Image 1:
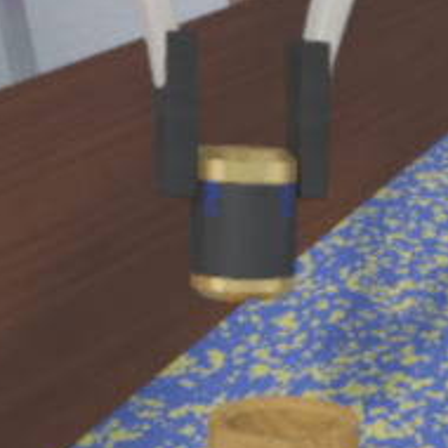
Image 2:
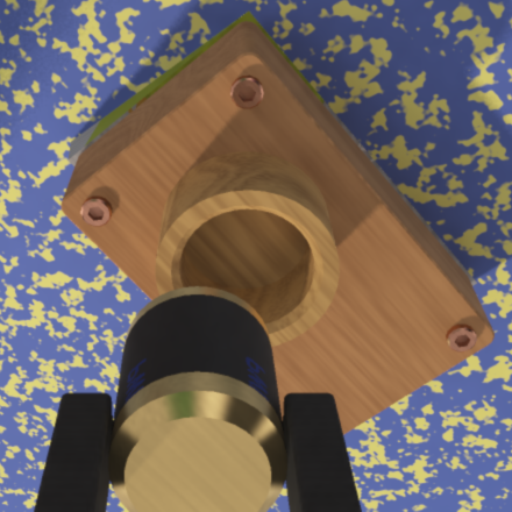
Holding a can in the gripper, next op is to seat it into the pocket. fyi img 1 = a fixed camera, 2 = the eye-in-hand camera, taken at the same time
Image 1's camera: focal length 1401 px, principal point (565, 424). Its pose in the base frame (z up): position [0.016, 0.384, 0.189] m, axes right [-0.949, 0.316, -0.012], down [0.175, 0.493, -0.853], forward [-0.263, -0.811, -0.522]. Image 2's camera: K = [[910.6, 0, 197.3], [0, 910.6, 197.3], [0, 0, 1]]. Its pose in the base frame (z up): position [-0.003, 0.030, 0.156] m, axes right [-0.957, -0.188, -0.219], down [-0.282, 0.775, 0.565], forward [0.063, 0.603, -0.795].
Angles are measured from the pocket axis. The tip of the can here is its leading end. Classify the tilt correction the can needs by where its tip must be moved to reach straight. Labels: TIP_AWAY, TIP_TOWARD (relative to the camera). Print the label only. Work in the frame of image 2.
TIP_TOWARD
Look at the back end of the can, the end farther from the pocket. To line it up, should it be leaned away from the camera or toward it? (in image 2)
Away
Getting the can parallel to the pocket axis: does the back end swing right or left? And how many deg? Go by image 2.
left, 1.6°
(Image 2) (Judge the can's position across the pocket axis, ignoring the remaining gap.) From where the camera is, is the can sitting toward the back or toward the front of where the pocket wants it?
front
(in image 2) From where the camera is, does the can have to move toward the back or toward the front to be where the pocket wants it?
back
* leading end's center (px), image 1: (243, 294)
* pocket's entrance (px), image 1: (284, 417)
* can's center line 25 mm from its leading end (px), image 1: (244, 167)
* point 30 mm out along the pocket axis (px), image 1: (285, 274)
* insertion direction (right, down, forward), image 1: [-0.07, 0.95, 0.30]
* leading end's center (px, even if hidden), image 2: (197, 344)
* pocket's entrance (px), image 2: (247, 273)
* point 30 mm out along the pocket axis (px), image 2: (251, 383)
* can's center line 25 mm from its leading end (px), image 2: (197, 457)
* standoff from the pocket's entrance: 25.5 mm
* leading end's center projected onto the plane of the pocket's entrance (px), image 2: (201, 255)
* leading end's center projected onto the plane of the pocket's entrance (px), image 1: (243, 416)
